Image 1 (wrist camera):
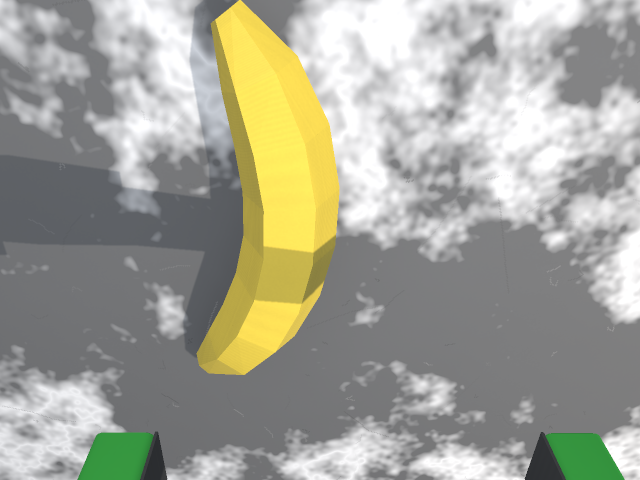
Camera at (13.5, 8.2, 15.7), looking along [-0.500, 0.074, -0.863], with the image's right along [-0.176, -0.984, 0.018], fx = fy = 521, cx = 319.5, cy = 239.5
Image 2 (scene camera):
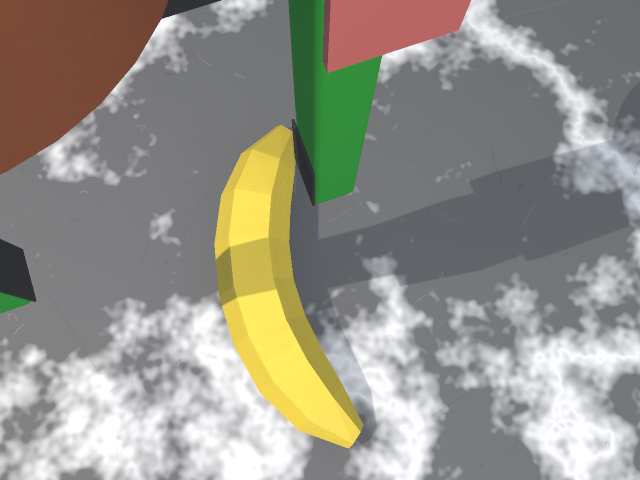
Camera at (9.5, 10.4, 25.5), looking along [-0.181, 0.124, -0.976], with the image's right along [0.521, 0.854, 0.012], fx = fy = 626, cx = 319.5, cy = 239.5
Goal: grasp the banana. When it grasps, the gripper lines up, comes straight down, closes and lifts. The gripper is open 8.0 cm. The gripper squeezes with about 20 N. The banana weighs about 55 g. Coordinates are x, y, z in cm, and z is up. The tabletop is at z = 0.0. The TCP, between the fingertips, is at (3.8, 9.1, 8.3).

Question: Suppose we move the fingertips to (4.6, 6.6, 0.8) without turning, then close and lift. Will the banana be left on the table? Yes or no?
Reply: Yes
